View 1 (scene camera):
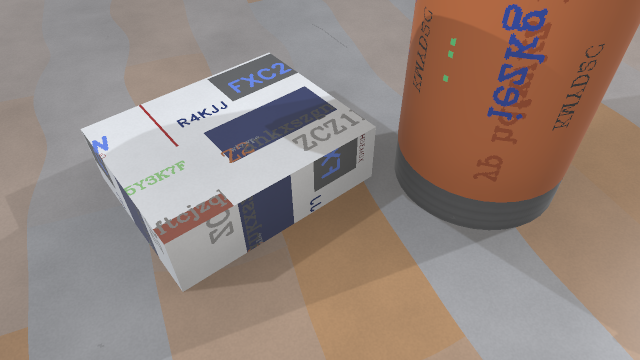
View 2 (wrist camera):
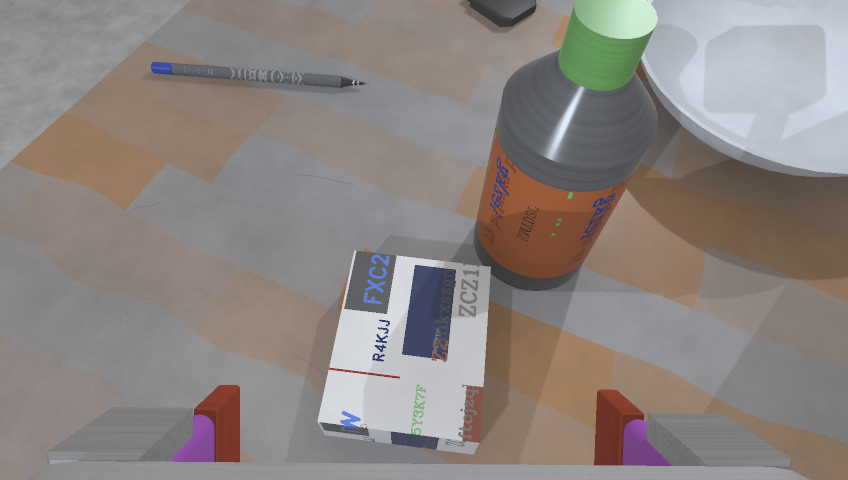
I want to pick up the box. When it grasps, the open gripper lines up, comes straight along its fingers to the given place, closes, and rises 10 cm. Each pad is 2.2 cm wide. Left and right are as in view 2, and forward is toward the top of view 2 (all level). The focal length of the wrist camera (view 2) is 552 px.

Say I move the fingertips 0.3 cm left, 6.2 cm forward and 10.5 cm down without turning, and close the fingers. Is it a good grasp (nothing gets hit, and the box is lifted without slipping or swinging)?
Yes.

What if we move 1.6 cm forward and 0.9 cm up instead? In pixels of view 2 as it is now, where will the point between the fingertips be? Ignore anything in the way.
(419, 362)

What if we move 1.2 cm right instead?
(465, 434)

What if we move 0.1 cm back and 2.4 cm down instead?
(416, 455)
